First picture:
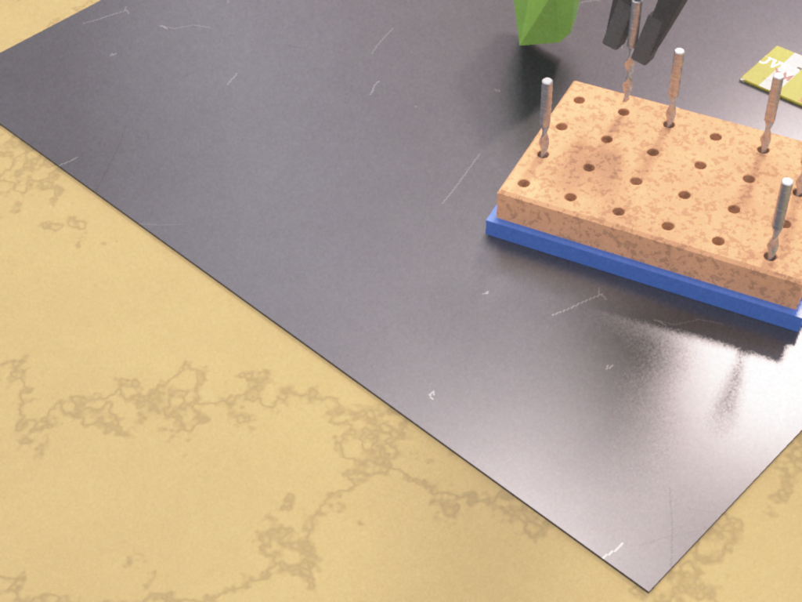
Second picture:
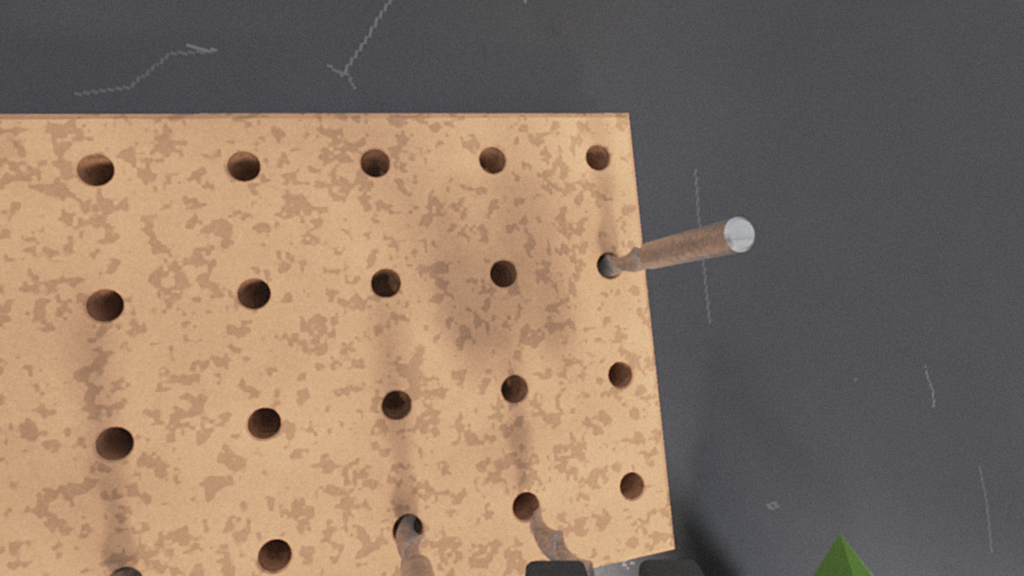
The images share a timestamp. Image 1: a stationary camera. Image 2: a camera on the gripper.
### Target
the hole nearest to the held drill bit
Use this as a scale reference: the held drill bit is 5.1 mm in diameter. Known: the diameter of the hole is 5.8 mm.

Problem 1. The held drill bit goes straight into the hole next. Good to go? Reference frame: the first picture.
Yes. It's lined up and straight, so push it straight in.
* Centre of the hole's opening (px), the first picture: (623, 111)
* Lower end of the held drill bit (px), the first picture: (625, 99)
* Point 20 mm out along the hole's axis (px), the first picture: (627, 79)
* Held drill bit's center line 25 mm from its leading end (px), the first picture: (630, 58)
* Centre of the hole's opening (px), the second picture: (526, 506)
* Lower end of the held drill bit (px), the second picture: (535, 521)
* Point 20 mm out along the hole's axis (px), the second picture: (559, 544)
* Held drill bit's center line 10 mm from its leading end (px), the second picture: (552, 541)
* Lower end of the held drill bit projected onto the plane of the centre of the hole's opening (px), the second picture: (525, 509)
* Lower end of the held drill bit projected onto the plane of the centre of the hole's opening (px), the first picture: (624, 111)
